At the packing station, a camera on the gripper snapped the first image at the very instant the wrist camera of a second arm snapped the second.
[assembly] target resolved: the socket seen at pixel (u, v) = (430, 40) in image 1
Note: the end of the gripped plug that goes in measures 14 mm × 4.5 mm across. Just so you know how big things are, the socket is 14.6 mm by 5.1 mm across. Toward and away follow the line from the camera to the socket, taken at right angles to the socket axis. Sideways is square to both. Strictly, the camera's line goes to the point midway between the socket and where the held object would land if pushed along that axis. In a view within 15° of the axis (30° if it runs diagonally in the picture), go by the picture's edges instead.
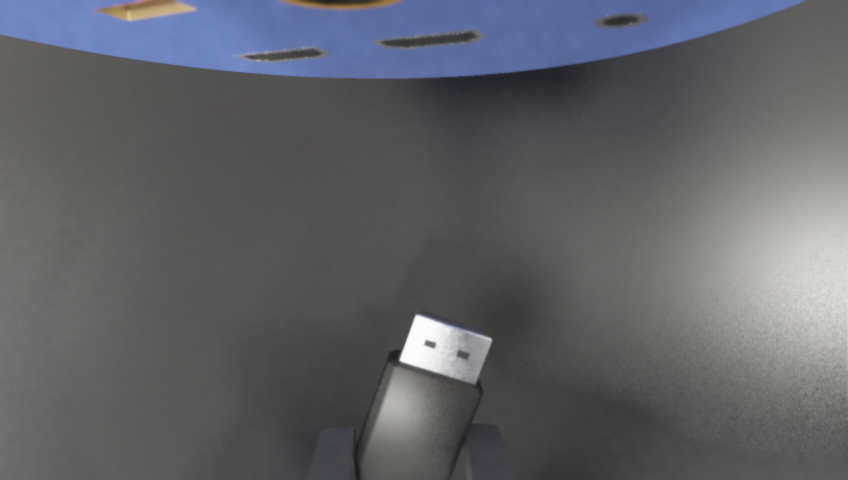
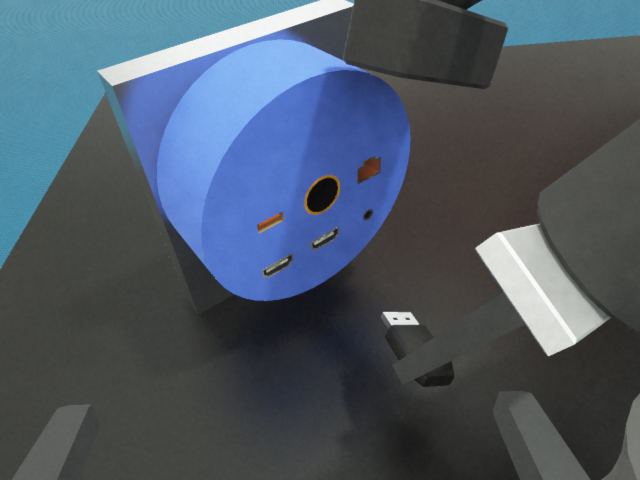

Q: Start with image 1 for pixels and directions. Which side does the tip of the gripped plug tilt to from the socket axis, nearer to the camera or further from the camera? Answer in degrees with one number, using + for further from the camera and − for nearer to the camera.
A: 1

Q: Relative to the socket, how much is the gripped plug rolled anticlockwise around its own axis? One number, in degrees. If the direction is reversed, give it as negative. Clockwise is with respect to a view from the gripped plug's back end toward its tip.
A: -26

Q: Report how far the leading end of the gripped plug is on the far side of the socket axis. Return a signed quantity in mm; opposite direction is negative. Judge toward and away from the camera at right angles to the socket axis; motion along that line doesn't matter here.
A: 9.9

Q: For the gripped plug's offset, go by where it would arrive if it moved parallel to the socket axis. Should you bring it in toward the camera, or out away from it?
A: In toward the camera

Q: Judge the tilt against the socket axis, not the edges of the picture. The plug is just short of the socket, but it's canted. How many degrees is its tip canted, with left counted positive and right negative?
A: -19°

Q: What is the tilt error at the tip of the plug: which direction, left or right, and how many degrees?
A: Right, 19°
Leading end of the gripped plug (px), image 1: [453, 323]
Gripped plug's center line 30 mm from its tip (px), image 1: [398, 471]
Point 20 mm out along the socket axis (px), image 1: [428, 177]
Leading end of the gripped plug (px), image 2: [394, 315]
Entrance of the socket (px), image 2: [325, 239]
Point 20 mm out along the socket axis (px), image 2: [353, 263]
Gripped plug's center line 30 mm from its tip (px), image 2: [431, 370]
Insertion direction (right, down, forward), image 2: [-0.60, -0.52, 0.61]
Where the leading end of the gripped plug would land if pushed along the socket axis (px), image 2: [327, 255]
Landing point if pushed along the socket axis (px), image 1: [457, 55]

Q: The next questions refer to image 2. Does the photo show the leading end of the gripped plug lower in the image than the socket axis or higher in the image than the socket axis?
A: Lower

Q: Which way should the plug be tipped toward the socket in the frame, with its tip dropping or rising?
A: dropping

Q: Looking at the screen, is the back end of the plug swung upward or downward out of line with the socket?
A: downward
